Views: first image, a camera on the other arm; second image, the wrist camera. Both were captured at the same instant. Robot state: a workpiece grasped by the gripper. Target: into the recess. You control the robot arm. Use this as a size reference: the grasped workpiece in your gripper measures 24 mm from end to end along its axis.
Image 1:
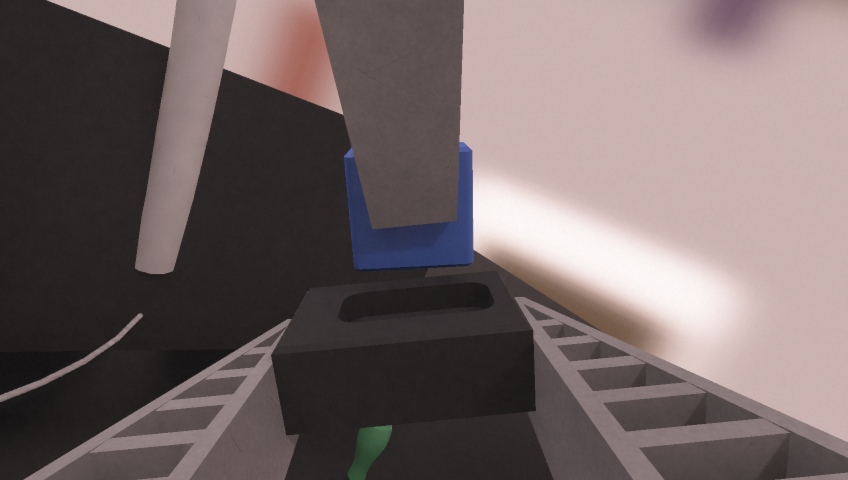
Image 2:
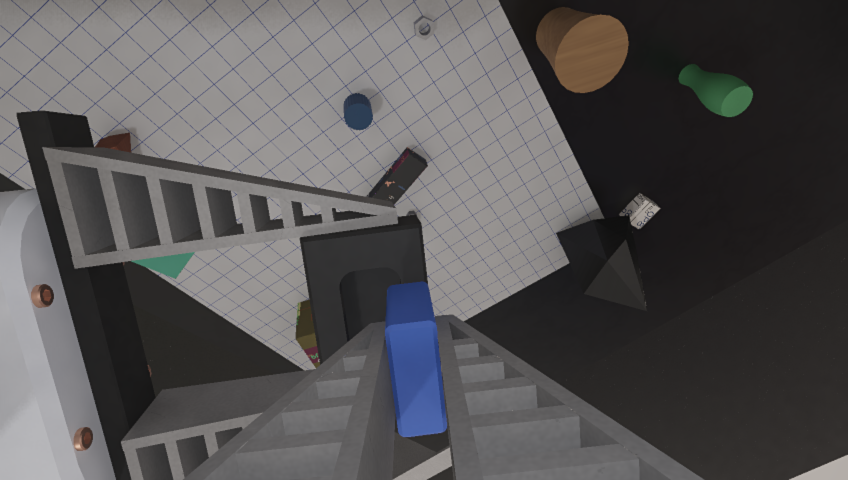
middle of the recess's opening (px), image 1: (416, 300)
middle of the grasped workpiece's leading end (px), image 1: (414, 262)
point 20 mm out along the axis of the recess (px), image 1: (405, 198)
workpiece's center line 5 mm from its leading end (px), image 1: (412, 238)
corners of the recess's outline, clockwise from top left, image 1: (345, 294), (485, 280), (498, 308), (334, 324)
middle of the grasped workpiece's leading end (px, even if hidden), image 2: (412, 329)
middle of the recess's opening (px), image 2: (375, 326)
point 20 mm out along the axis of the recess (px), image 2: (376, 362)
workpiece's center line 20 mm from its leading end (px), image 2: (416, 373)
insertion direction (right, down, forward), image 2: [-0.11, -0.19, 0.98]
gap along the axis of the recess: 5.1 mm
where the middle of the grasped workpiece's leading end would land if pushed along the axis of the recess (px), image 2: (411, 321)
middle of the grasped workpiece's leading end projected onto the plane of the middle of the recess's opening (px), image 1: (416, 285)
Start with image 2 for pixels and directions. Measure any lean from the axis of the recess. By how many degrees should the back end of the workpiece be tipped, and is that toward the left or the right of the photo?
3.0°, toward the right.
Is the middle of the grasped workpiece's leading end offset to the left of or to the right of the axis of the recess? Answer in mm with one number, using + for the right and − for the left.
8.7
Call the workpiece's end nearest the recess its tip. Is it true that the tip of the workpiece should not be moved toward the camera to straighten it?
Yes
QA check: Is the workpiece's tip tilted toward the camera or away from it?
The tip is tilted 2.6° toward the camera.
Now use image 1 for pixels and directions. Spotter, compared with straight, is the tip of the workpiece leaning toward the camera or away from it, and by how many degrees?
Away from the camera, 3.1°
